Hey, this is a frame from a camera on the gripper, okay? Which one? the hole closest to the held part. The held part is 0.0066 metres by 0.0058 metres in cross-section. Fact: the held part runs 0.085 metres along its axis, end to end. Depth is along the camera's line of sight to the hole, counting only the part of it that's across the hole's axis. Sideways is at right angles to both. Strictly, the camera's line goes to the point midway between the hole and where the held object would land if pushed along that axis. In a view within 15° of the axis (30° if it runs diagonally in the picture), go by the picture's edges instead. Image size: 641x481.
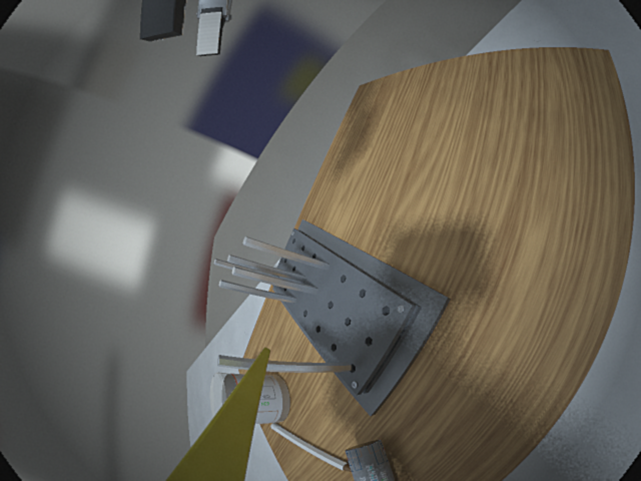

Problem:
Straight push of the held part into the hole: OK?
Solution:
No. Tilt the held part's rear end 8° towards the camera, pivoting on its tip. Move the held part 1.2 mm down in the image and 2.6 mm away from the camera. Then push it straight in.
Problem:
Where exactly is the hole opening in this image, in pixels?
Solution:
[352, 368]
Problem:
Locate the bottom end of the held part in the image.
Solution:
[348, 367]
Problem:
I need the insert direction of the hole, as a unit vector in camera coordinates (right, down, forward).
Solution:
[0.78, 0.30, 0.55]
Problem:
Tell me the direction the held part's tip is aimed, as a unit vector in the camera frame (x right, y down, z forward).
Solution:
[0.86, 0.26, 0.44]
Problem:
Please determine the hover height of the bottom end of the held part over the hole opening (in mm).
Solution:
5.8 mm
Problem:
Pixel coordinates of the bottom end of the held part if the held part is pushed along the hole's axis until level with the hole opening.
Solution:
[354, 366]
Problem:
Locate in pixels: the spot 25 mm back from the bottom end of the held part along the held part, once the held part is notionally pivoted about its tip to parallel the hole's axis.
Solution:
[319, 368]
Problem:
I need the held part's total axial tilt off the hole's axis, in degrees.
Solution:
8°
